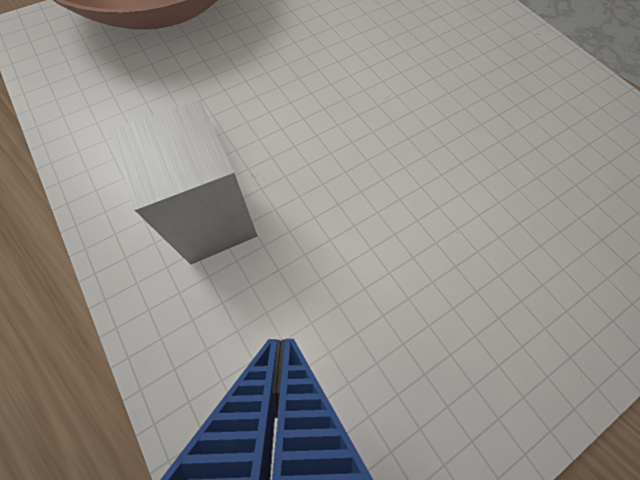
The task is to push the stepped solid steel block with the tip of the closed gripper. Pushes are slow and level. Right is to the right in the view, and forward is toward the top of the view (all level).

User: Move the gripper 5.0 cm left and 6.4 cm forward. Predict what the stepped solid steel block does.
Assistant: It slides, and turns clockwise by about 10° (seen from above).

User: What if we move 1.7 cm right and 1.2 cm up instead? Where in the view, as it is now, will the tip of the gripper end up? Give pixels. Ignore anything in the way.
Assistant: [332, 348]

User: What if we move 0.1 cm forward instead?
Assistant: [282, 348]

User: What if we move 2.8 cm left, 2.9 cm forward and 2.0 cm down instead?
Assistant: [224, 285]

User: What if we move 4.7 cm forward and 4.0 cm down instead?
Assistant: [292, 263]

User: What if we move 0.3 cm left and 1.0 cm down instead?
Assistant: [276, 353]

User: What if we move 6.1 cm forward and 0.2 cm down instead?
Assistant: [288, 203]

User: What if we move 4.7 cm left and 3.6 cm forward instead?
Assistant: [164, 254]

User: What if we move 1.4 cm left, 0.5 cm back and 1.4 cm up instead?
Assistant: [230, 363]
